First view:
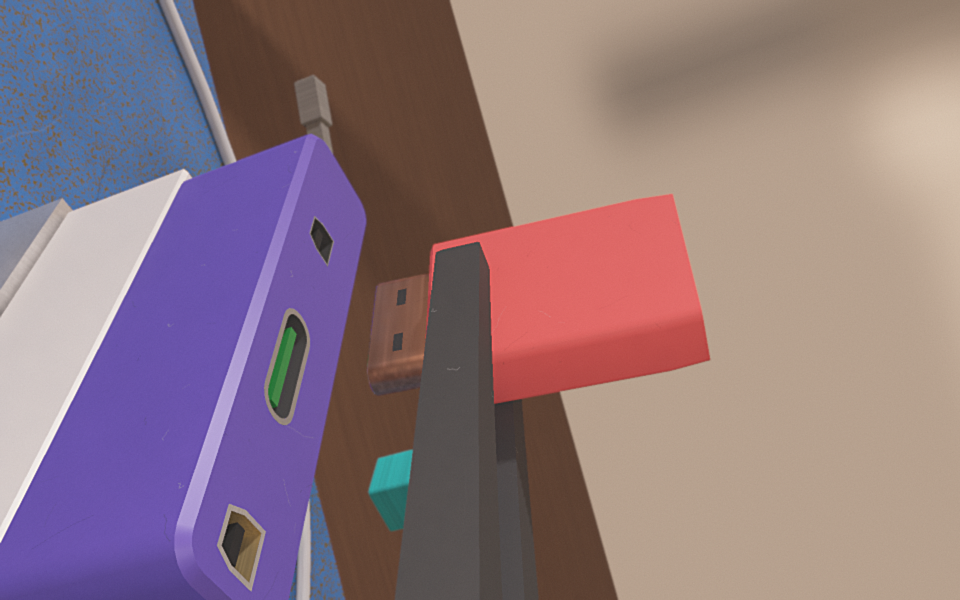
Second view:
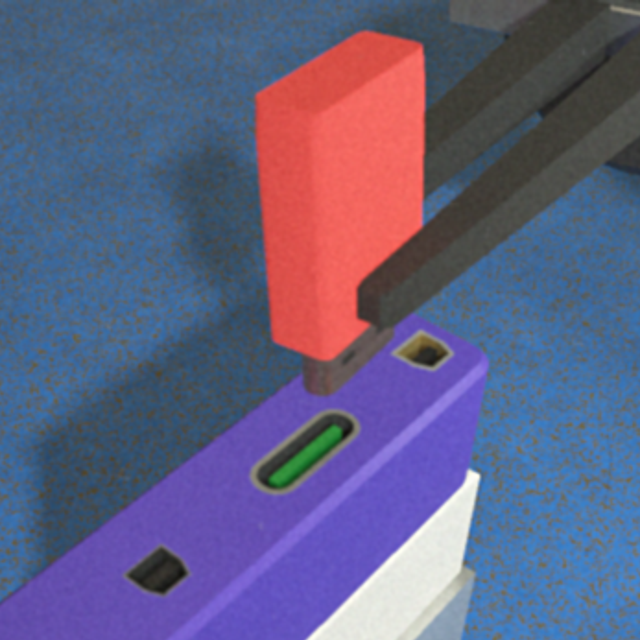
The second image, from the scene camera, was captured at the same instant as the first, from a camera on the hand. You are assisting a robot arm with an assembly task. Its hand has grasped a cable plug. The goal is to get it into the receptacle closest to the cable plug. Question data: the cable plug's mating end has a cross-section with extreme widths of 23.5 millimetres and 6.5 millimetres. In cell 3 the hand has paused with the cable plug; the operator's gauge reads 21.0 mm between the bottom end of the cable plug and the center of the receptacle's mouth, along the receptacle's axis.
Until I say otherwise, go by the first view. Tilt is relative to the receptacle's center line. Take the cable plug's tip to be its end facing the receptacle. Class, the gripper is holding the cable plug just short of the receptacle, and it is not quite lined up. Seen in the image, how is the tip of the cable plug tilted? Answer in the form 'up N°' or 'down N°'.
up 5°

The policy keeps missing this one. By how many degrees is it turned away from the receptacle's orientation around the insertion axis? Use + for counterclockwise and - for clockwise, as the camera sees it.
4°

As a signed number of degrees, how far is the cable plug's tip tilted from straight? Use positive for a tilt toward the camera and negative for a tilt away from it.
+4°

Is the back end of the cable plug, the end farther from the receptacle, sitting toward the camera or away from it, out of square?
Away from it

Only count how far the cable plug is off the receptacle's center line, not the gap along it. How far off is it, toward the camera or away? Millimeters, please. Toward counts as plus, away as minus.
+7 mm

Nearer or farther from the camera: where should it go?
farther
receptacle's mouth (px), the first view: (288, 364)
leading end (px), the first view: (378, 337)
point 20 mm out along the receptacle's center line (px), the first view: (387, 334)
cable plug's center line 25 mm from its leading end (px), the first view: (521, 308)
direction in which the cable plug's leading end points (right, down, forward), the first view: [-0.96, 0.20, 0.20]
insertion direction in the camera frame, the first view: [-0.92, 0.28, 0.26]
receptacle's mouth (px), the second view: (306, 450)
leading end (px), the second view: (350, 359)
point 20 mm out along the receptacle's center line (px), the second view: (310, 369)
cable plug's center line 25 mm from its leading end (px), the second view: (346, 234)
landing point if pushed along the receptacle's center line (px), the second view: (343, 445)
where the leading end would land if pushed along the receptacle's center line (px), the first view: (270, 370)
